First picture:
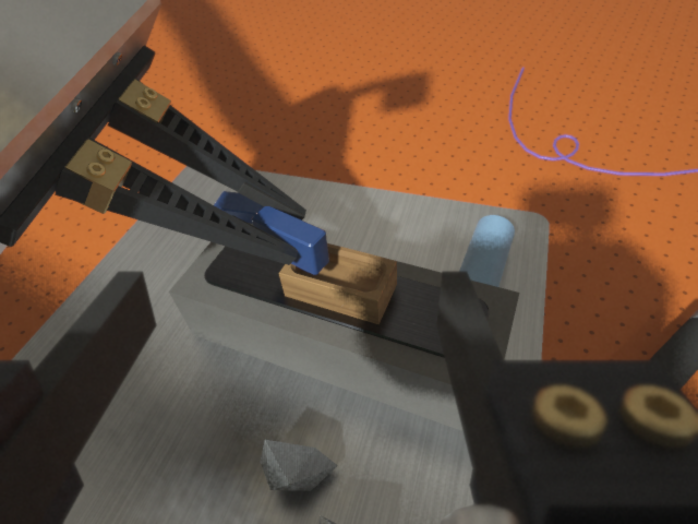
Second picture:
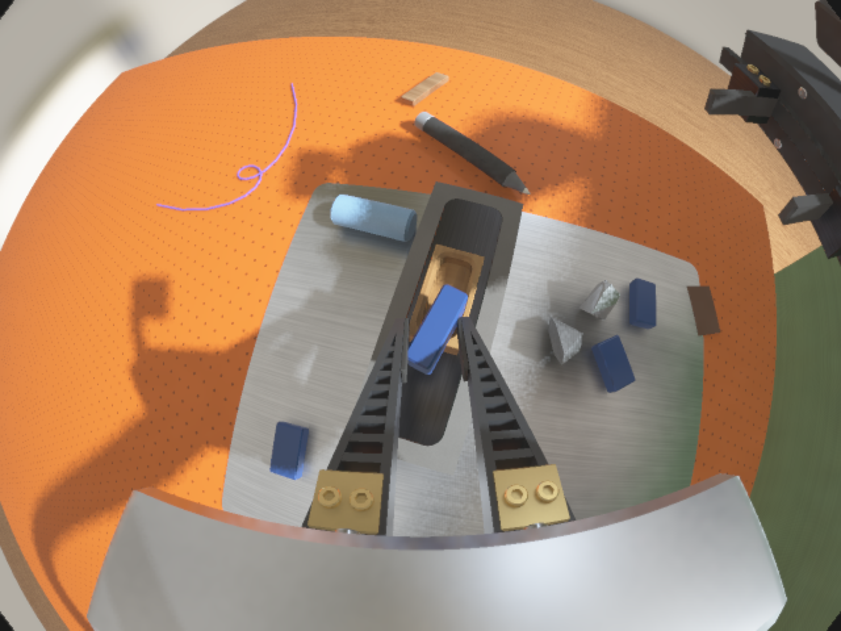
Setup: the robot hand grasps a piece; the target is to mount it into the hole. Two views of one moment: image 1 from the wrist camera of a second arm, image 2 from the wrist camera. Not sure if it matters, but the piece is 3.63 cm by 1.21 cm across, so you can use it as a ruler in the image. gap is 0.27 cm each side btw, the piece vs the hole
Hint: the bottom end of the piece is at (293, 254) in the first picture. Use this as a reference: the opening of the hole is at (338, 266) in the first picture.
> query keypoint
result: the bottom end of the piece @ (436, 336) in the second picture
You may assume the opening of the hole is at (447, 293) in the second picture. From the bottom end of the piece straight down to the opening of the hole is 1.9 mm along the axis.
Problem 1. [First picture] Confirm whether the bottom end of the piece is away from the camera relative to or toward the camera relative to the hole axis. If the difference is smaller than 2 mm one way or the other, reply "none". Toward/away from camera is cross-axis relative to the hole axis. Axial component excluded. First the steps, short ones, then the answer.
The first picture: lower end at (293, 254), hole at (338, 266)
The second picture: lower end at (436, 336), hole at (447, 293)
Let g be the gap along the axis, d the offset away from the first picture's camera, and s the offset to the right in the first picture
s ≈ -19.9 mm
In the first picture it looks 8.8 mm out along the axis: 0.67 g + 0.74 d + 0.05 s = 8.8
In the second picture it looks -2.8 mm across the axis (right is positive): -0.92 d - 0.39 s = -2.8
Solving: g = 1.9 mm, d = 11.5 mm
Final answer: Away

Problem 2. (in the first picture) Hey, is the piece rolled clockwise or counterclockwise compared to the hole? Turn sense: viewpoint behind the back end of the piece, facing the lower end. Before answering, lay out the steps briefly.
Across its lower end, its midline runs from (287, 261) to (300, 248)
Matched to the hole, that would run from (289, 261) to (298, 247)
So it's rolled about 11° clockwise
Final answer: Clockwise

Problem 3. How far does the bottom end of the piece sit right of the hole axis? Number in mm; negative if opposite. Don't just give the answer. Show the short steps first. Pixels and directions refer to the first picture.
Lower end at (293, 254), hole at (338, 266)
Gap along the axis ≈ 1.9 mm
Pushed straight in, it lands at (294, 257)
Its miss has a component of 41.1 px left
Scale that way ≈ 2.06 px/mm
Offset = 41.1 / 2.06 = 20.0 mm
Final answer: -20.0

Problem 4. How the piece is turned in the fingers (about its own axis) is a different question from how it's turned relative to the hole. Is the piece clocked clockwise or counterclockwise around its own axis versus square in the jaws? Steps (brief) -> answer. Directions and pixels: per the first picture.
Across its lower end, its midline runs from (287, 261) to (300, 248)
Square in the fingers, that would run from (292, 262) to (295, 247)
So it's rolled about 29° clockwise
Final answer: Clockwise
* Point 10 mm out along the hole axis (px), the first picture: (336, 252)
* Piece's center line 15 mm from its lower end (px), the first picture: (289, 232)
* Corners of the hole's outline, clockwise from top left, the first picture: (307, 244), (385, 264), (372, 291), (291, 268)
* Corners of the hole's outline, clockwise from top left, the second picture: (442, 253), (474, 261), (452, 337), (417, 327)
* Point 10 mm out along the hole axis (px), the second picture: (448, 285)
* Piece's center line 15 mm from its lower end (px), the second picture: (436, 328)
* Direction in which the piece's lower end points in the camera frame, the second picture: [0.05, 0.30, 0.95]
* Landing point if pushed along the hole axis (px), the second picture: (436, 337)

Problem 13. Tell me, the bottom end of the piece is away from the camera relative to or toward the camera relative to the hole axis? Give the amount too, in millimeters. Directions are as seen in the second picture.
22.7 mm toward

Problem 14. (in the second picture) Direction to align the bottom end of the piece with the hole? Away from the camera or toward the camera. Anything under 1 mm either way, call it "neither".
Away
